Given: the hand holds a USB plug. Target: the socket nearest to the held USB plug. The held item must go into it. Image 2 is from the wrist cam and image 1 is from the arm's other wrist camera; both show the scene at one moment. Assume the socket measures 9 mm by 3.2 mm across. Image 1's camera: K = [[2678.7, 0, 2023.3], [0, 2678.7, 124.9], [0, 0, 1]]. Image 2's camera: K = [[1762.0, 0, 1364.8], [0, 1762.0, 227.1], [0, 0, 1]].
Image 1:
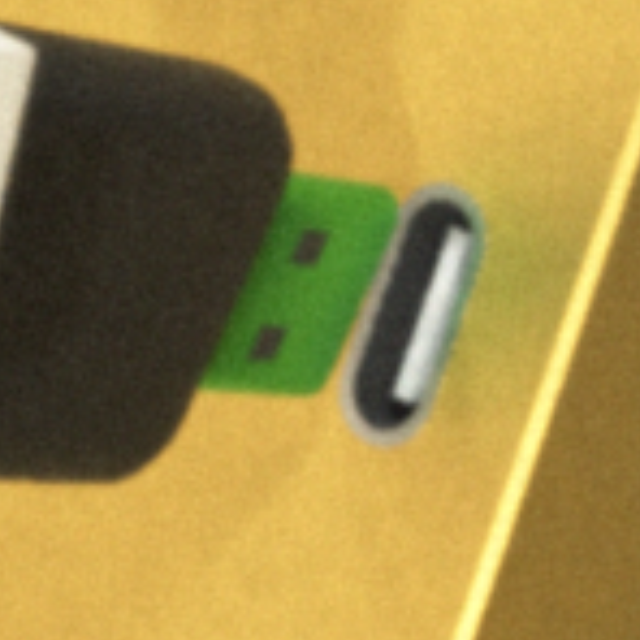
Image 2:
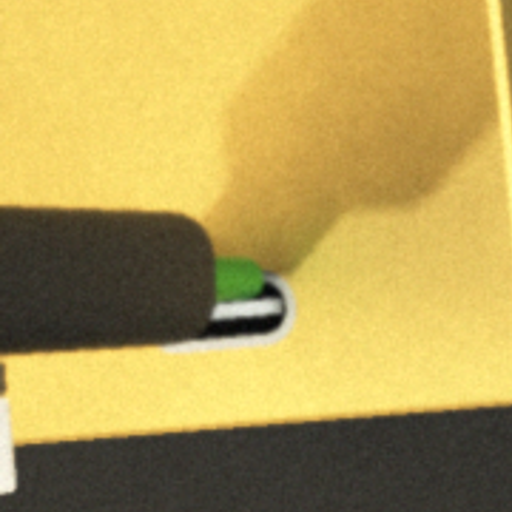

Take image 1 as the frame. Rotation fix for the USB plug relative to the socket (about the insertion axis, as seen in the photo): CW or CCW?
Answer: CCW
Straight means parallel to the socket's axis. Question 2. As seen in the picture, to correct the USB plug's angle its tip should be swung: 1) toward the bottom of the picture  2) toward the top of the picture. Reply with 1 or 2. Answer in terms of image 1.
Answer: 2
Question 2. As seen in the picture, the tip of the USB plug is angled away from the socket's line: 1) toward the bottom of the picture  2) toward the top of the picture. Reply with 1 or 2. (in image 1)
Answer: 1
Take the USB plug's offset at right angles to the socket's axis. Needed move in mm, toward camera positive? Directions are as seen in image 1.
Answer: 1.6 mm
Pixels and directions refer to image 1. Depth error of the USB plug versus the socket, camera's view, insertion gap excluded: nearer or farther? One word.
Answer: farther
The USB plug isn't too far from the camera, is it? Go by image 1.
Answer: Yes, it is.
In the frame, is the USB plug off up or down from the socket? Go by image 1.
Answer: up
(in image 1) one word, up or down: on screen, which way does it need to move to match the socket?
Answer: down
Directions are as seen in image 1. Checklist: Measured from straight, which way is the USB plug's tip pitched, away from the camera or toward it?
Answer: The tip is pitched 2° toward the camera.
